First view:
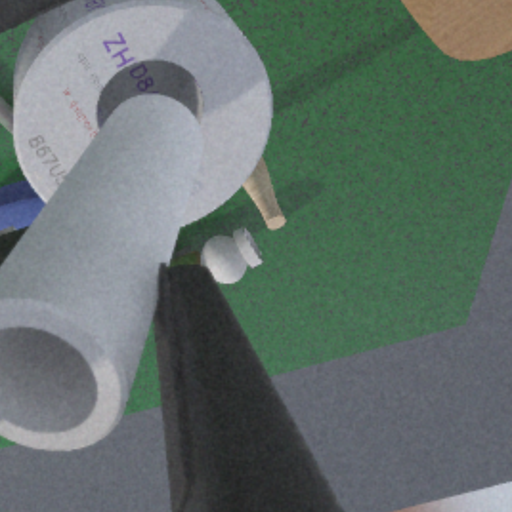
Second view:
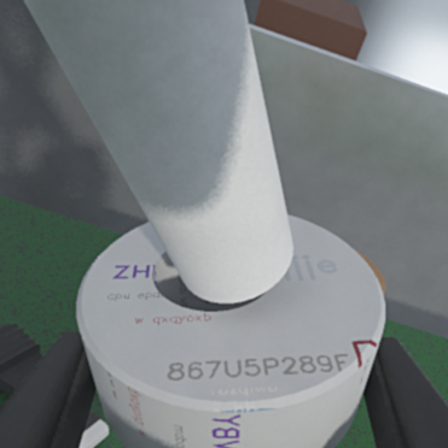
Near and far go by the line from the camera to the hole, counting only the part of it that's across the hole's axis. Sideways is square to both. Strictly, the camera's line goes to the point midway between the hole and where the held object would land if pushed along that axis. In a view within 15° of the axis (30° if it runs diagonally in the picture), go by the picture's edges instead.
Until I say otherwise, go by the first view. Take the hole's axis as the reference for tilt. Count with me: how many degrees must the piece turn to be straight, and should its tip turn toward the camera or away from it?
14 degrees, toward the camera.
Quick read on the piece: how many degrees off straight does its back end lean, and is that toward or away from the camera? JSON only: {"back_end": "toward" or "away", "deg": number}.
{"back_end": "toward", "deg": 14}
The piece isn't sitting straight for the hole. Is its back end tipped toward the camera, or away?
Toward
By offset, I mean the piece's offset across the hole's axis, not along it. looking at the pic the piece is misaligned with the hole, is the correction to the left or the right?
to the right
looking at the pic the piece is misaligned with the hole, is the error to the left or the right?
to the left
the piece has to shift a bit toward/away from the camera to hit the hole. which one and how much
toward, 4.7 mm
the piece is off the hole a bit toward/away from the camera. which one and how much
away, 4.7 mm
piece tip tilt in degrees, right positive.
15
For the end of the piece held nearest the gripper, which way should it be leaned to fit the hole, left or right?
right
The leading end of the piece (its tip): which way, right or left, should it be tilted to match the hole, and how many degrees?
Left, 15°
